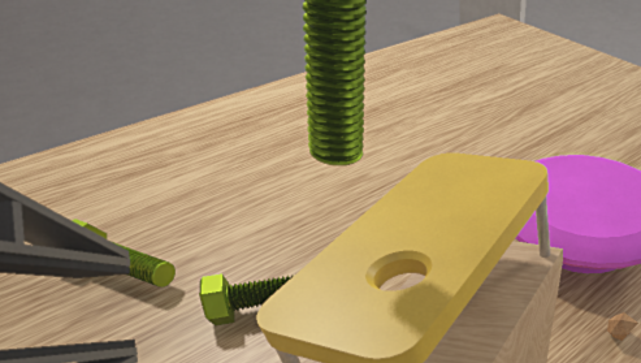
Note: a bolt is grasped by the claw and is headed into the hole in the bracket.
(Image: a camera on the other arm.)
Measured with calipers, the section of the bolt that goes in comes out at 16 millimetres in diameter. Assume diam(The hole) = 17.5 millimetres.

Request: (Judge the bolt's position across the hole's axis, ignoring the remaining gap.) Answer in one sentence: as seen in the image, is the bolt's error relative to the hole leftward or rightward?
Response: Its error is leftward.

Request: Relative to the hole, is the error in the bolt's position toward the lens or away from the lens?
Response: Away from the lens

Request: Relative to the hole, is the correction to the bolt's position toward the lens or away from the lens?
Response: Toward the lens

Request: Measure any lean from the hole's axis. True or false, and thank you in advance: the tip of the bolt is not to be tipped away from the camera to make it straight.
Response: True

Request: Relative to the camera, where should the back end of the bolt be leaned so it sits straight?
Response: Away from the camera

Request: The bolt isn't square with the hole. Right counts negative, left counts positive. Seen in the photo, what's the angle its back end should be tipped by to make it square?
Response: 15°

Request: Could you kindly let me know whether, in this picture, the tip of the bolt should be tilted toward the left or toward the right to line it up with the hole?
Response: The tip should be tilted toward the right.

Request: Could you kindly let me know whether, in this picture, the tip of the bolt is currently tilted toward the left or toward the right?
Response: The tip is tilted toward the left.
